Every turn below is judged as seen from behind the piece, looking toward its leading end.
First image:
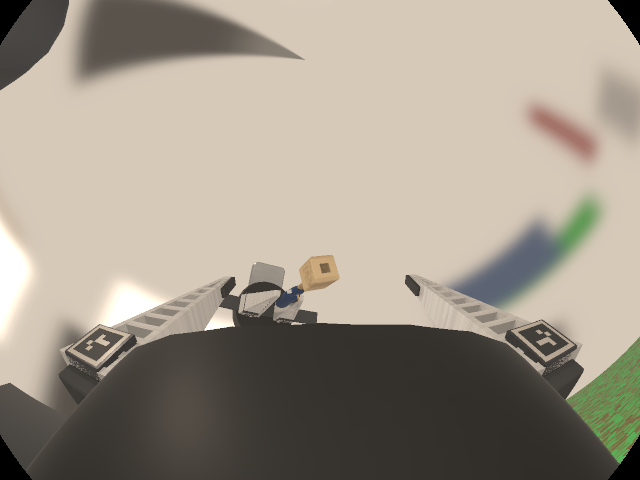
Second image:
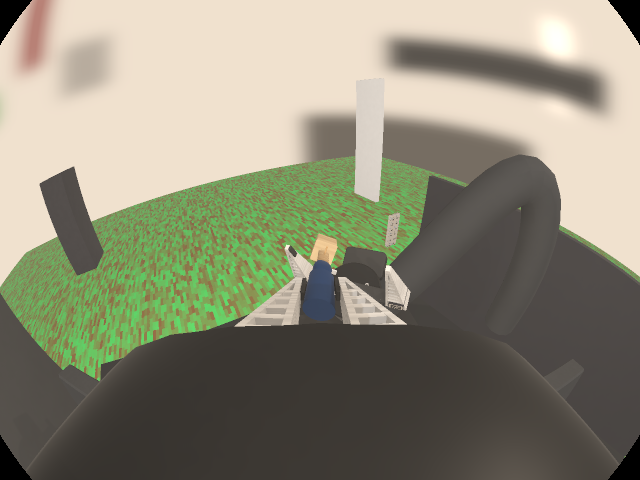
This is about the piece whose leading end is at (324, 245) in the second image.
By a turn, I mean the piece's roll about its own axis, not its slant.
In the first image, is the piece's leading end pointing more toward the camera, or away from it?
Toward

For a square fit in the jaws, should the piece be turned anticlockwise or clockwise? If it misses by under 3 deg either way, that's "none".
Anticlockwise
